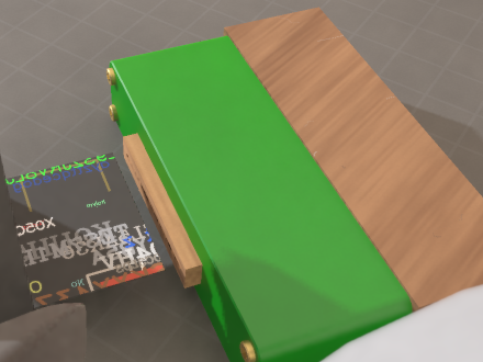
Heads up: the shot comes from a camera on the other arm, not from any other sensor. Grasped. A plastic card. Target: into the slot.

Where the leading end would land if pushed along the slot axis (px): x=154, y=203
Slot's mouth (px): x=151, y=208
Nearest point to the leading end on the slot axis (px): x=134, y=212
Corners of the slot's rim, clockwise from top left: x=127, y=154, x=179, y=265, x=179, y=268, x=127, y=157
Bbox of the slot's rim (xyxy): [127, 154, 179, 268]
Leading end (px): x=137, y=208
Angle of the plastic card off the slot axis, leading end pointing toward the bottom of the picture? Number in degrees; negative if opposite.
0
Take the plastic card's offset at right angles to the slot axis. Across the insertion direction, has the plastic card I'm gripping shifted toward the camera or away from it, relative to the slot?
It has shifted toward the camera.
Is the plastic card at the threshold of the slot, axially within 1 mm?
No
